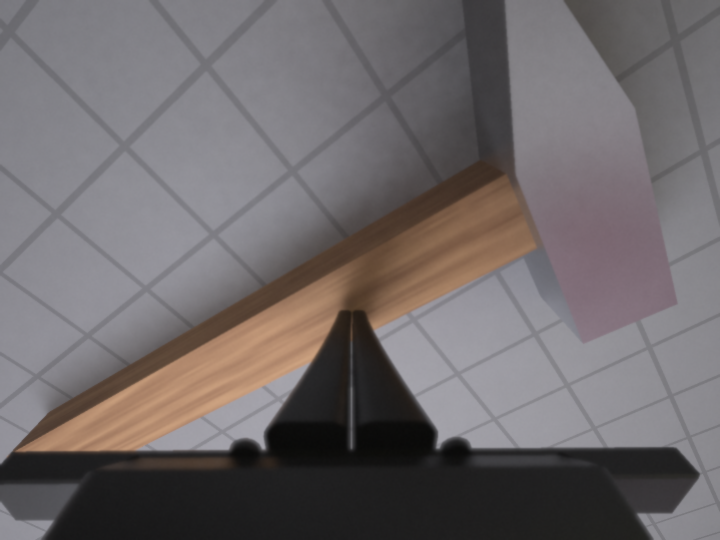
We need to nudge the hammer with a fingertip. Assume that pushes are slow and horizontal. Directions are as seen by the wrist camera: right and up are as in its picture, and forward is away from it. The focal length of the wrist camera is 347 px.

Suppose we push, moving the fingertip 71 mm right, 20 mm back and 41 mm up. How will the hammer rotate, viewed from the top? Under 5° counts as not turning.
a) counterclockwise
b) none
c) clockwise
b

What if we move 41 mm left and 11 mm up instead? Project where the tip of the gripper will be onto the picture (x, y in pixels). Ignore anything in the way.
(221, 285)

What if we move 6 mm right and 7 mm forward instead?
(371, 317)

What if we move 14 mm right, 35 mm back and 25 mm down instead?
(412, 463)

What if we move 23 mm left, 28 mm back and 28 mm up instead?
(251, 217)
